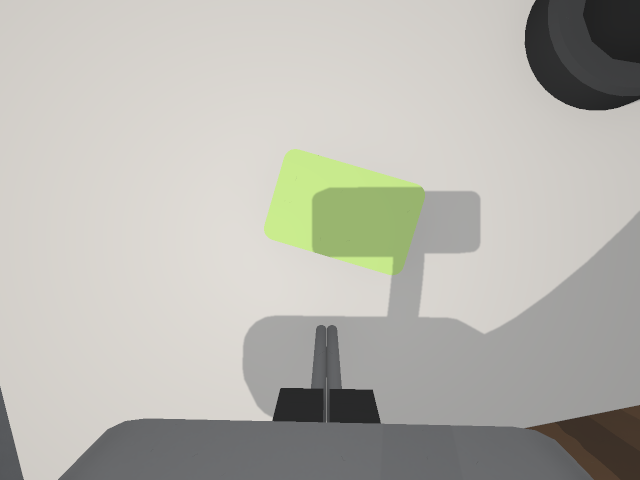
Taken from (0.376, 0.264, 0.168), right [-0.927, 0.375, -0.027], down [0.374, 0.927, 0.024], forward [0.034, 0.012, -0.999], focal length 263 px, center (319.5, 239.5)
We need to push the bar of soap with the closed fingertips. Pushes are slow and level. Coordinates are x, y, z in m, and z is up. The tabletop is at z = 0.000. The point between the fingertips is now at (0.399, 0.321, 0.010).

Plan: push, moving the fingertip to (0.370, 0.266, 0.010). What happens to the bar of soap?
It slides along with almost no turn.

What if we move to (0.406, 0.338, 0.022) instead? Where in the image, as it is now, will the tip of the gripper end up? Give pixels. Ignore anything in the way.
(326, 377)

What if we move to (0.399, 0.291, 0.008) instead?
(308, 289)

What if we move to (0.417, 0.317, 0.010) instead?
(296, 339)
